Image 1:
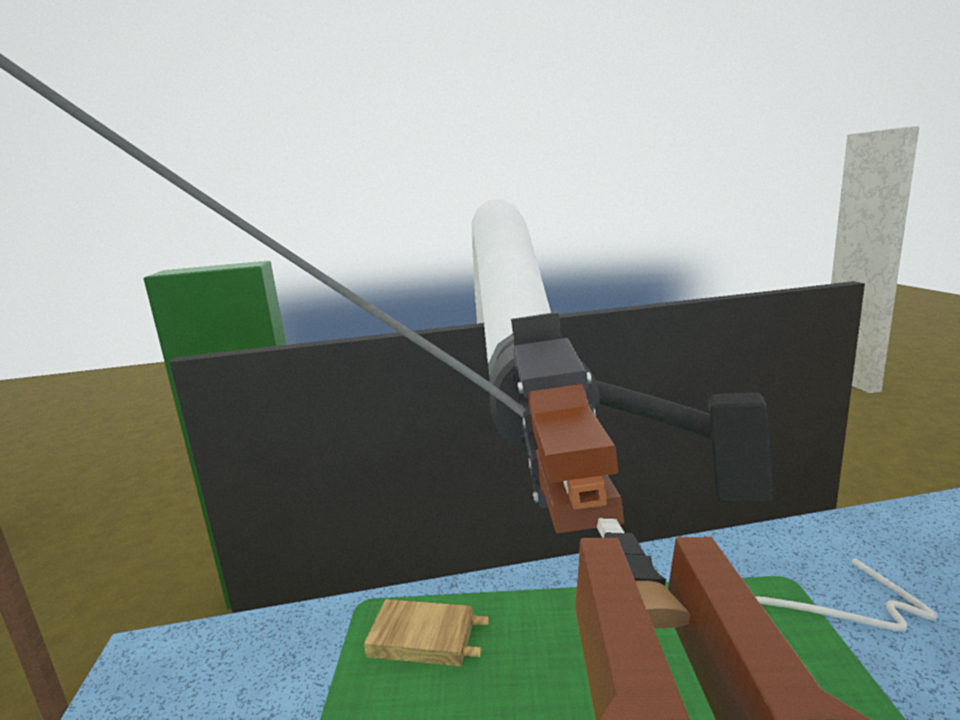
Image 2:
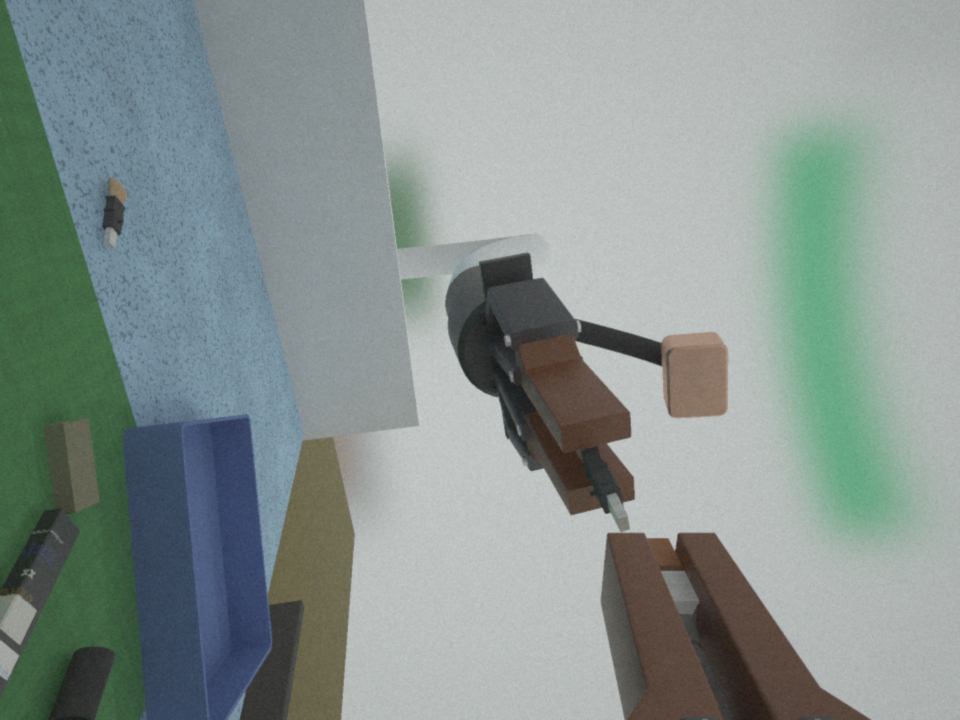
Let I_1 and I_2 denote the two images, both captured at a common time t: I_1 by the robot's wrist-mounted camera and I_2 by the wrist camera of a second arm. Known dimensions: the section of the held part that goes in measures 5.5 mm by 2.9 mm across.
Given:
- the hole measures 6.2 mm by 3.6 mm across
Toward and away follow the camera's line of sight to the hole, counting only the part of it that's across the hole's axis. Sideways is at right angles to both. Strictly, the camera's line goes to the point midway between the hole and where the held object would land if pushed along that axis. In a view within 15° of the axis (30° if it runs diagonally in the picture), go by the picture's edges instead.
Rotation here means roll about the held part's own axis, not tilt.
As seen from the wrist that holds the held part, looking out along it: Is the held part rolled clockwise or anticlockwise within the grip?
clockwise
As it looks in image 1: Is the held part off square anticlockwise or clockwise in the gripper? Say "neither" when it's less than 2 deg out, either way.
clockwise
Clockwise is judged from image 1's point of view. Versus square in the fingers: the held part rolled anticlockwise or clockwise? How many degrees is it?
clockwise, 7 deg
